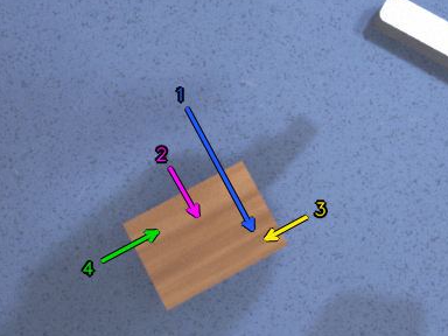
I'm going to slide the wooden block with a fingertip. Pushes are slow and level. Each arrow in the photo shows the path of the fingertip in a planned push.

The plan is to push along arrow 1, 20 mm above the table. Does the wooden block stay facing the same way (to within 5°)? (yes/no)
no
